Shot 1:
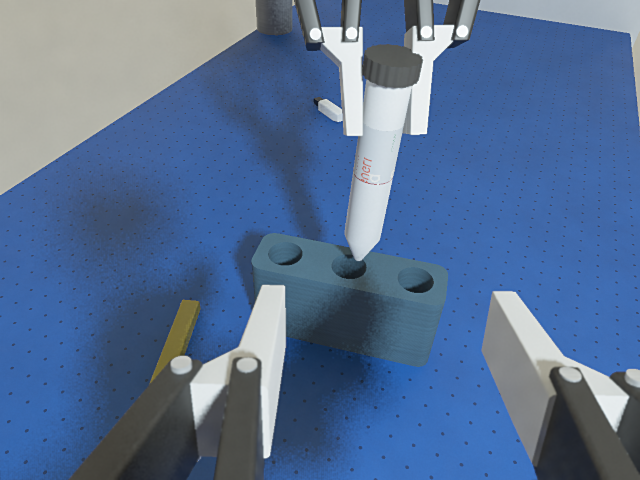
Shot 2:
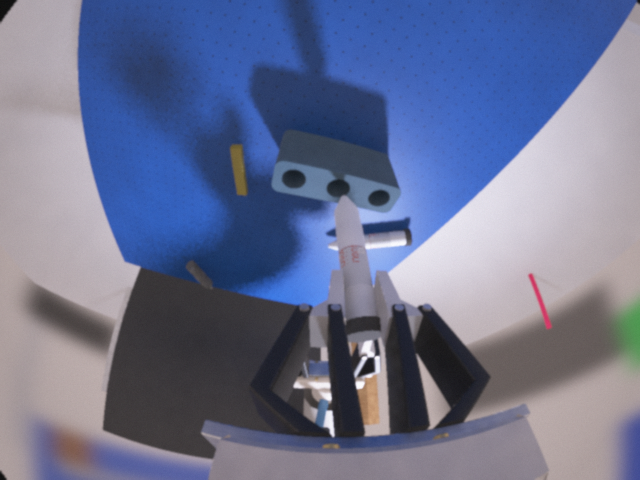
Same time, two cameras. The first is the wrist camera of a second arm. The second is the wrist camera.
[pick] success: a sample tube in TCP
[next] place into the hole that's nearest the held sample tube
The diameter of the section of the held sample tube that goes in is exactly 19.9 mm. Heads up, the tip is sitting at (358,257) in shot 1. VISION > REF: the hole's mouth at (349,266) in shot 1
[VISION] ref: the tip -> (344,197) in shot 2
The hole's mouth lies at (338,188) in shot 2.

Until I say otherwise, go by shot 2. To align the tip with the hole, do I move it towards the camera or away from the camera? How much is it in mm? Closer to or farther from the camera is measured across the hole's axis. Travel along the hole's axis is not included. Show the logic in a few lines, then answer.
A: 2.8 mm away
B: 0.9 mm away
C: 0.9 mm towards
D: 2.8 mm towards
Shot 2: tip at (344,197), hole at (338,188)
Shot 1: tip at (358,257), hole at (349,266)
Let g be the gap along the axis, d the offset away from shot 2's camera, and s the offset to the right in shot 2
s ≈ 4.2 mm
In shot 2 it looks 8.0 mm out along the axis: 0.64 g + 0.77 d - 0.01 s = 8.0
In shot 1 it looks 5.4 mm out along the axis: 0.72 g - 0.68 d + 0.16 s = 5.4
Solving: g = 9.2 mm, d = 2.8 mm
So: D
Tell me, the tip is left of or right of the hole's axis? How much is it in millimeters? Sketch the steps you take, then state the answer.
Tip at (344,197), hole at (338,188)
Gap along the axis ≈ 9.2 mm
Pushed straight in, it lands at (343,190)
Its miss has a component of 4.9 px right
Scale that way ≈ 1.15 px/mm
Offset = 4.9 / 1.15 = 4.3 mm
So: right, 4.3 mm
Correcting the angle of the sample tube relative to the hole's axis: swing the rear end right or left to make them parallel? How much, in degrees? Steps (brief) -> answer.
Tip at (344,197)
50 mm back along its center line: (351,244)
If it were straight, that would be at (347,244)
The difference has a component of 3.4 px right
At about 1.4 px/mm, that's 3.4 / 1.4 = 2.4 mm
Its rear end leans asin(2.4 / 50) = 3° that way, so its tip points left
So: left, 3°
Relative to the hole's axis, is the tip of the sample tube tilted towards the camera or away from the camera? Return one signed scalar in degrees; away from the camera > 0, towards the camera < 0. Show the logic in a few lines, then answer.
If it were straight, the sample tube would be seen about 42° from end-on
It's seen about 42° from end-on
Its rear end leans 42 - 42 = 0°
So: 0
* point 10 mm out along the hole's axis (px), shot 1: (350,254)
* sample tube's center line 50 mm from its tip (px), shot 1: (370,186)
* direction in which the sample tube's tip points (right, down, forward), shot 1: [-0.08, 0.75, 0.66]
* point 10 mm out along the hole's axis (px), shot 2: (338,196)
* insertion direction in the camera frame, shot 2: [-0.01, -0.80, 0.60]
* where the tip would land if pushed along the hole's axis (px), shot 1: (357,269)
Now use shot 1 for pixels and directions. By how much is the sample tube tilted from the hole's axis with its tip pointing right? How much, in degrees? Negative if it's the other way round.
-3
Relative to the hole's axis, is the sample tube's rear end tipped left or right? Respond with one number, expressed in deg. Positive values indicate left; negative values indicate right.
-3
